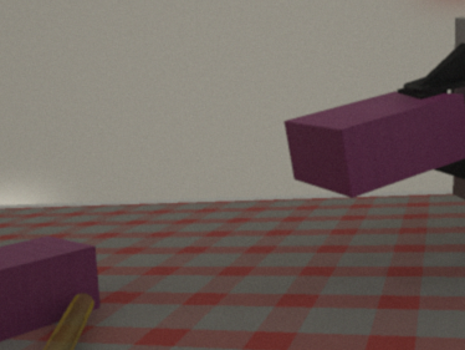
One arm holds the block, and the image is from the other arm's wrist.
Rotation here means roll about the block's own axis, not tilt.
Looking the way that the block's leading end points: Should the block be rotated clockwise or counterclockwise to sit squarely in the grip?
counterclockwise
